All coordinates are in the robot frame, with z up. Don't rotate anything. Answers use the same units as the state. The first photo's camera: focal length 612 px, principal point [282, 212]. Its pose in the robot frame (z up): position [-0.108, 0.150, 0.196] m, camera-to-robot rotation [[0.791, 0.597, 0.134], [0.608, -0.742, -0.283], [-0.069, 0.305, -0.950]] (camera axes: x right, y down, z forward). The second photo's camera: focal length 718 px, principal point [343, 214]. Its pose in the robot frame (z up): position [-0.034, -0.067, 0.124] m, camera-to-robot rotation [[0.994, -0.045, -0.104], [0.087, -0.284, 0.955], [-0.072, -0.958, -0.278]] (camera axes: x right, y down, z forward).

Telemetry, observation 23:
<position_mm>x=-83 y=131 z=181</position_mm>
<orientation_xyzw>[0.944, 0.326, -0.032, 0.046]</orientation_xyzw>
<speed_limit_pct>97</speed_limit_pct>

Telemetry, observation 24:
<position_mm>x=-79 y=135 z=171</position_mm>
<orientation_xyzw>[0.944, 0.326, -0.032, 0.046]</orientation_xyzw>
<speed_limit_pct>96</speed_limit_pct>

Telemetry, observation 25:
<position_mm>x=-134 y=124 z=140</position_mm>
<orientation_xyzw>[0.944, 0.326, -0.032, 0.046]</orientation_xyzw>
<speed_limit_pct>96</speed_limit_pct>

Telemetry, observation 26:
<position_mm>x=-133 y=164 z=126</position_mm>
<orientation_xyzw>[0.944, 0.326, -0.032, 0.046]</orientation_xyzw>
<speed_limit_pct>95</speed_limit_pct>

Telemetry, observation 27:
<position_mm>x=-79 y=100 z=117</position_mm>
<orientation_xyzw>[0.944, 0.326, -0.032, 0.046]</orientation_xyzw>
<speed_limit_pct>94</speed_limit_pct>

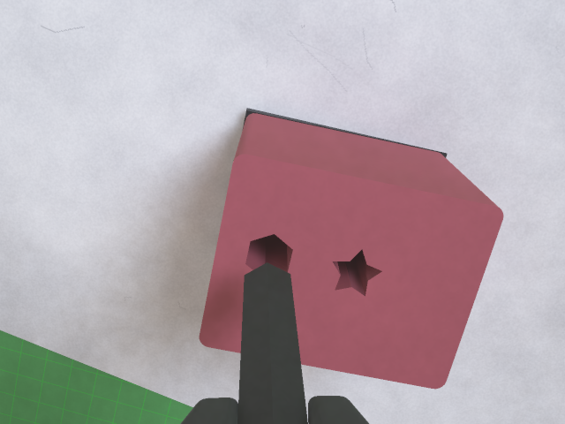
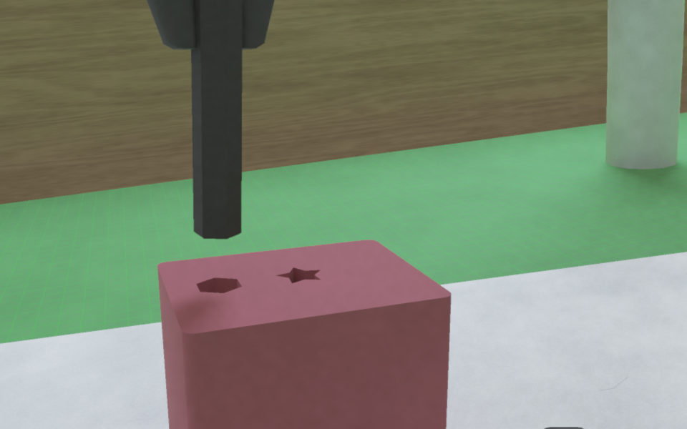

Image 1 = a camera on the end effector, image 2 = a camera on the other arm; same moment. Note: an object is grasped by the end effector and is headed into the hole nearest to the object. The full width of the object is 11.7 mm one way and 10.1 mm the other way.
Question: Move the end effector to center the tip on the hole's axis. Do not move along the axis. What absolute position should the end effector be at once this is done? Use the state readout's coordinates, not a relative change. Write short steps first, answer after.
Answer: Now at x=-79 y=100 z=117
Move by x=-1 y=1 z=0
x: -79 - 1 = -80
y: 100 + 1 = 101
z: 117 + 0 = 117
Final answer: x=-80 y=101 z=117
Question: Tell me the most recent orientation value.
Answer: [0.944, 0.326, -0.032, 0.046]
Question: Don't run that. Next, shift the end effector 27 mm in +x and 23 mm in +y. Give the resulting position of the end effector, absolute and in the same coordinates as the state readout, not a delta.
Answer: x=-52 y=123 z=117
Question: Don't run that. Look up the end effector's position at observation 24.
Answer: x=-79 y=135 z=171
